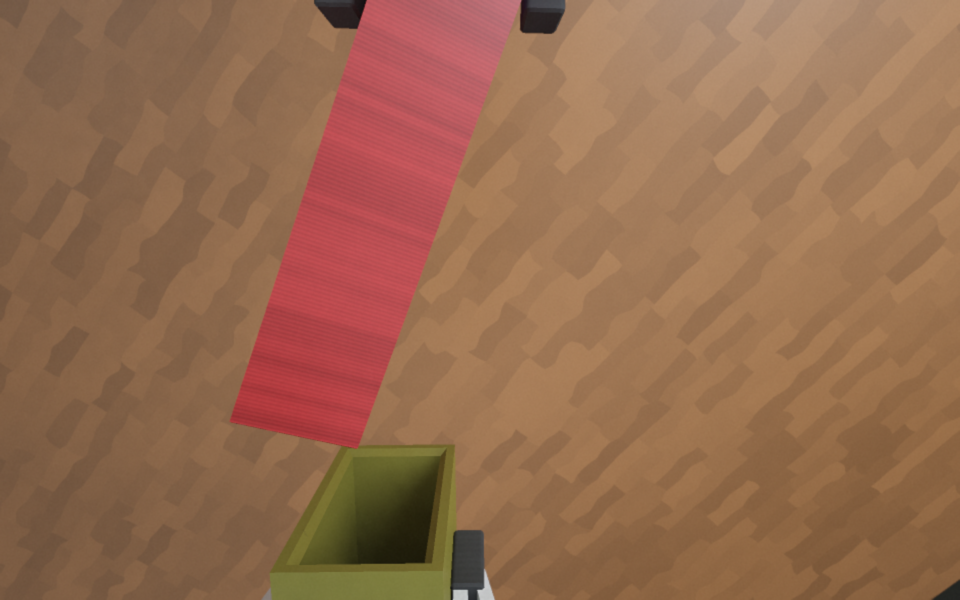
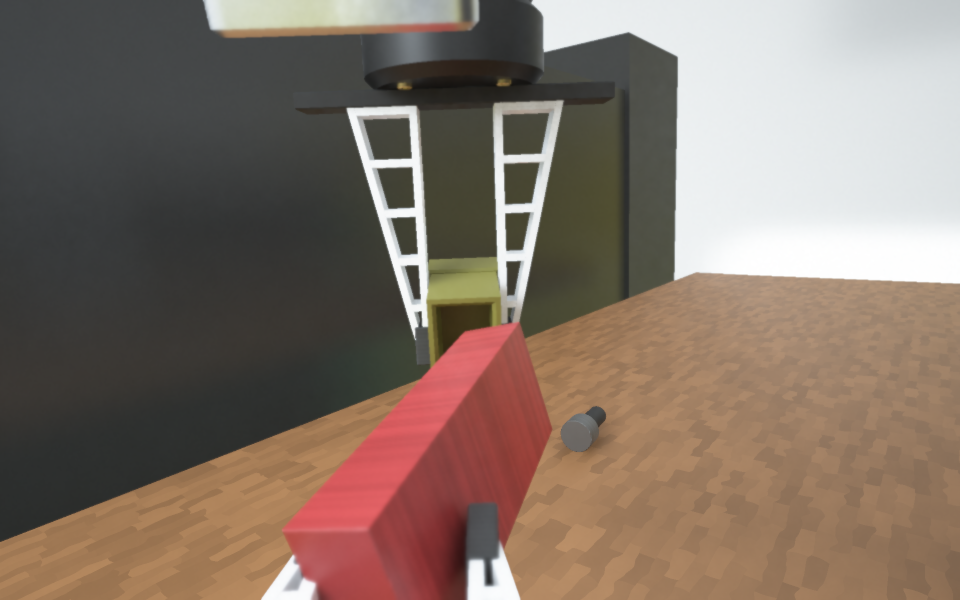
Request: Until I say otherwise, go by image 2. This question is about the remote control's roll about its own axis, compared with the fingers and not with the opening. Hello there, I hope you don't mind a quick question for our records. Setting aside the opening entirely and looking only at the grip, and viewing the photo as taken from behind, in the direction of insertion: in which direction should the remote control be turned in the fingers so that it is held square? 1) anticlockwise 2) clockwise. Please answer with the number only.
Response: 2

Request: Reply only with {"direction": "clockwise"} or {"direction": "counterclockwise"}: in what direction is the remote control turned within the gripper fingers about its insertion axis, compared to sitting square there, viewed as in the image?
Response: {"direction": "counterclockwise"}

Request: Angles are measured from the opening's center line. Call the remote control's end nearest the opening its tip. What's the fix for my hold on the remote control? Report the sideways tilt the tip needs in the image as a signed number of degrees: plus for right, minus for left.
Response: -21°

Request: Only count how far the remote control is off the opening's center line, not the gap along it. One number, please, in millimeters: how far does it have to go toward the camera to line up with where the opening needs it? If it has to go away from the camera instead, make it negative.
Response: -1 mm

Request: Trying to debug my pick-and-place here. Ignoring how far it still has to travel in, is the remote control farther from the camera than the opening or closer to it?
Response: Closer

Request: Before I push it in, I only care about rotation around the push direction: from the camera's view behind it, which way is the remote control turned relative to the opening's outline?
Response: Counterclockwise

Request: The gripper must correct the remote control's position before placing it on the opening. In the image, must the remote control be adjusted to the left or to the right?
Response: To the left

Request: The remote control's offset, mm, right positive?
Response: 14 mm
